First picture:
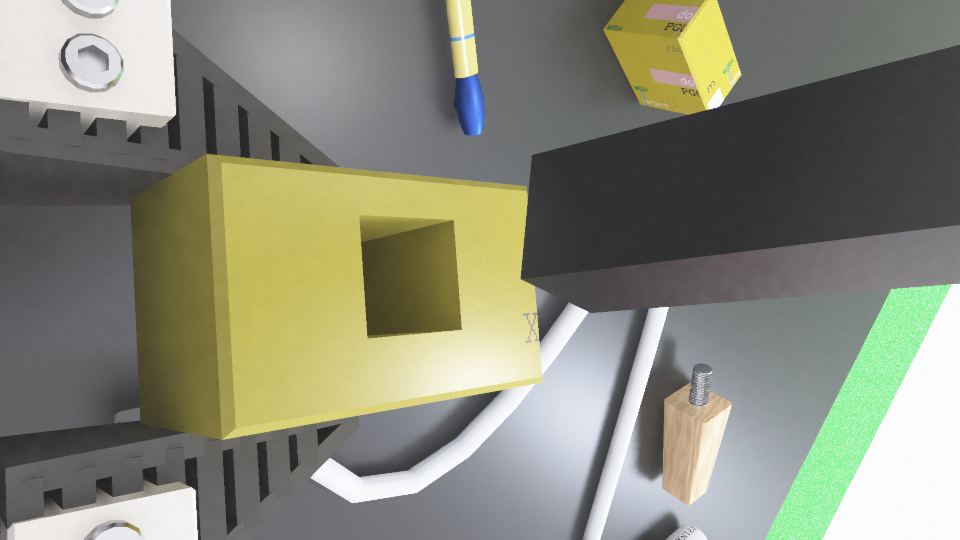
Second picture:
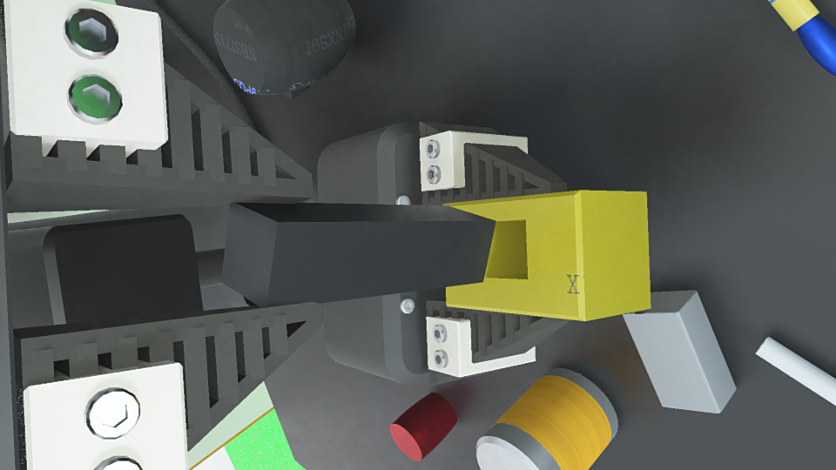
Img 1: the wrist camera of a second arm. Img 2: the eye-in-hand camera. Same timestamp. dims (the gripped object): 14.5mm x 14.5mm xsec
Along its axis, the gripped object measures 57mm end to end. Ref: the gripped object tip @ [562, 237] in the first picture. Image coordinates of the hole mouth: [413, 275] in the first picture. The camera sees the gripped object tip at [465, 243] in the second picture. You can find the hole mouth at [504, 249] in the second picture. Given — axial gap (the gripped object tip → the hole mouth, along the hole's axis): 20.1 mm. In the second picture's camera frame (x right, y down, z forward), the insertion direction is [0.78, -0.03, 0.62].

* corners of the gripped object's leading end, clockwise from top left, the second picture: [448, 205], [496, 220], [483, 282], [437, 263]

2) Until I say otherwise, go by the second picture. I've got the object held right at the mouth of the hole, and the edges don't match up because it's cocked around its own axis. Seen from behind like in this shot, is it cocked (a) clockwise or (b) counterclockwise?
a
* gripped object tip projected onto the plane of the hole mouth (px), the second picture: [524, 240]

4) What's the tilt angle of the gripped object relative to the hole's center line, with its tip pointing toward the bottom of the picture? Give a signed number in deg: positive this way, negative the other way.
0
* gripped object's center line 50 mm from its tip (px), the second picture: [282, 252]
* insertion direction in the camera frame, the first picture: [-0.67, 0.10, 0.73]

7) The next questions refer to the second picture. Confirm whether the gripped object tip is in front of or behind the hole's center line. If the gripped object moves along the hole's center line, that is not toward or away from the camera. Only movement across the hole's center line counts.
in front

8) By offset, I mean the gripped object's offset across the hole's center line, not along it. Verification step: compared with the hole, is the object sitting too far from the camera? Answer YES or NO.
NO
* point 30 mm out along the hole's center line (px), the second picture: [414, 255]
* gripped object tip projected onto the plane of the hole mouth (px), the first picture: [451, 257]

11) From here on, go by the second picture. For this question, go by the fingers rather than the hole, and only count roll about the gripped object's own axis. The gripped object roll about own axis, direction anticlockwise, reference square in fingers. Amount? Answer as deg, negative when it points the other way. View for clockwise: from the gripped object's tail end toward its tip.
-21

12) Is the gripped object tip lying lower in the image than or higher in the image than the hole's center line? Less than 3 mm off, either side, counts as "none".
none

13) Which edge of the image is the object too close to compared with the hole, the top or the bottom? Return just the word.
top
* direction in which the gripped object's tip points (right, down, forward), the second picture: [0.68, -0.03, 0.73]

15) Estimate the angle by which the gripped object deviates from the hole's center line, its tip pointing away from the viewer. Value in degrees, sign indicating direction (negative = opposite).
9

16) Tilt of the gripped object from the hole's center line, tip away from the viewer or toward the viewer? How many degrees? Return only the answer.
away, 9 degrees

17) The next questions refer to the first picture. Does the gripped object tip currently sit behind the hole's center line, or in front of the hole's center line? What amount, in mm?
behind, 7.0 mm

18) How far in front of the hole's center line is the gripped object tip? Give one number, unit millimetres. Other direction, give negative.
-7.0

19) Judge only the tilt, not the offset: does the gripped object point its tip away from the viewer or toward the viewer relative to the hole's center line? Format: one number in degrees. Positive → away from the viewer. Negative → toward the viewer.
-9

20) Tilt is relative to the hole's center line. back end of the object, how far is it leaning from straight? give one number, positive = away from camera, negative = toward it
+9°
